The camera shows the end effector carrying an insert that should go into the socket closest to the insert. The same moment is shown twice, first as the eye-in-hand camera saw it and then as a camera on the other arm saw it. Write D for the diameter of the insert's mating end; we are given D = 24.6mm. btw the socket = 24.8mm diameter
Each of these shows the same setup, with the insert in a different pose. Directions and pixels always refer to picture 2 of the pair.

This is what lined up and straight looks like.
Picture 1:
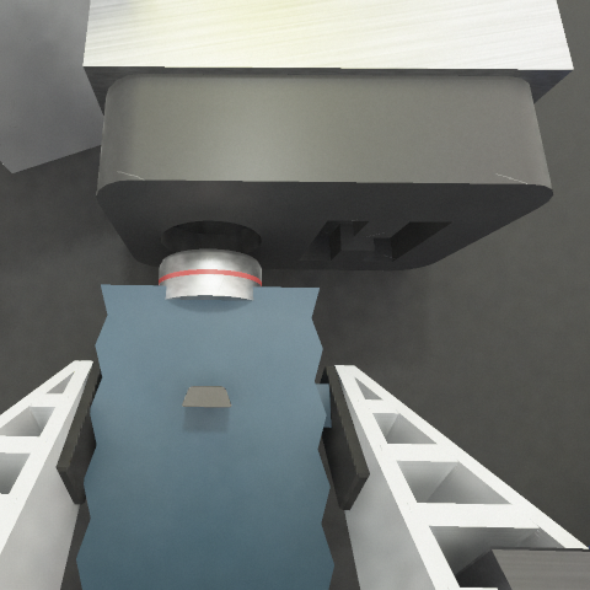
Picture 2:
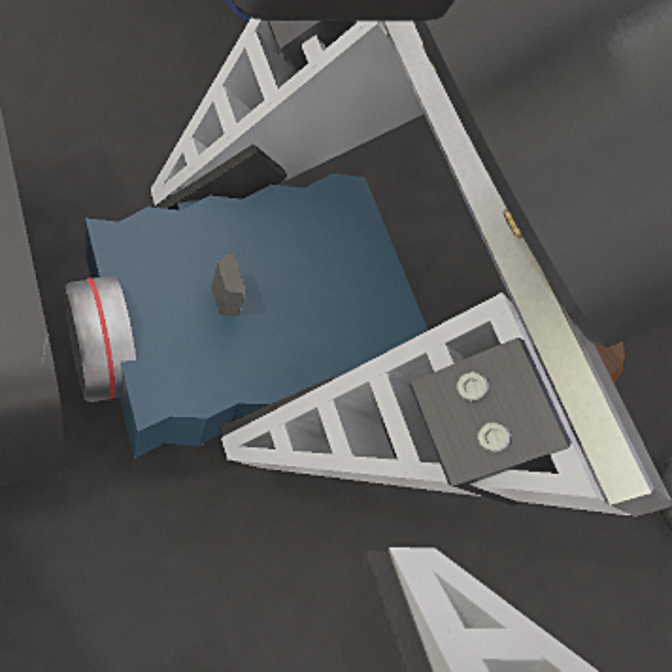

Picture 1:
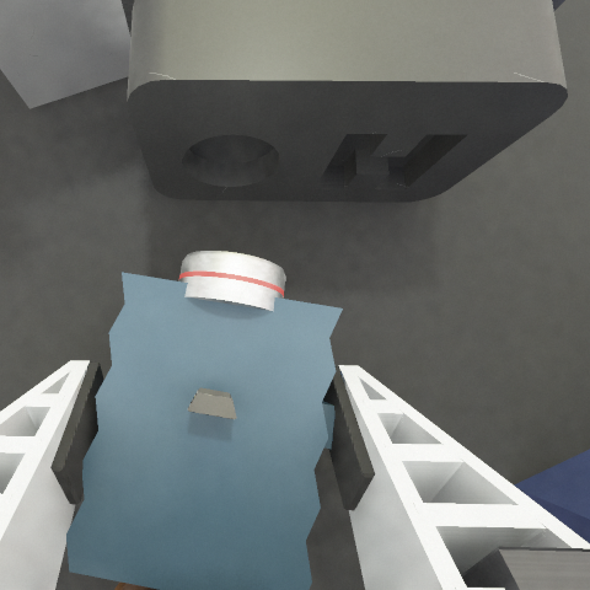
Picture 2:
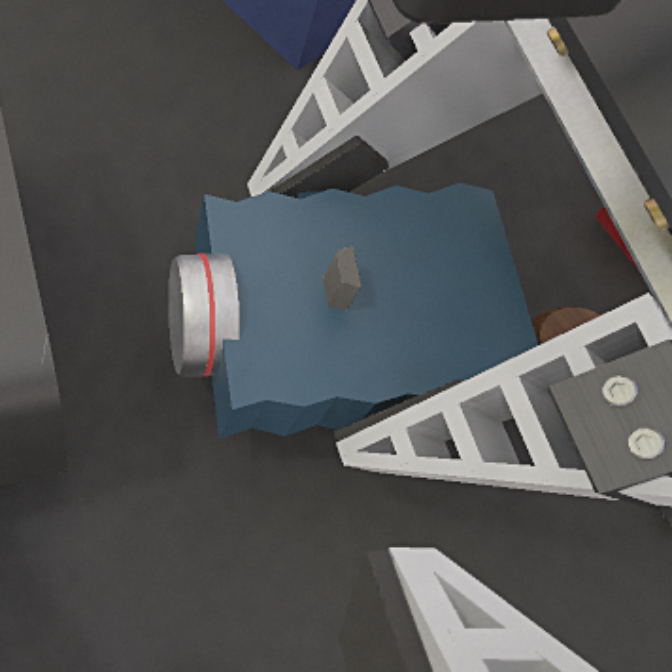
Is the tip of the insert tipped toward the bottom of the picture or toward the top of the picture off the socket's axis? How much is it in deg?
Up, 8°
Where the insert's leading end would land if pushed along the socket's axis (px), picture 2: (43, 341)
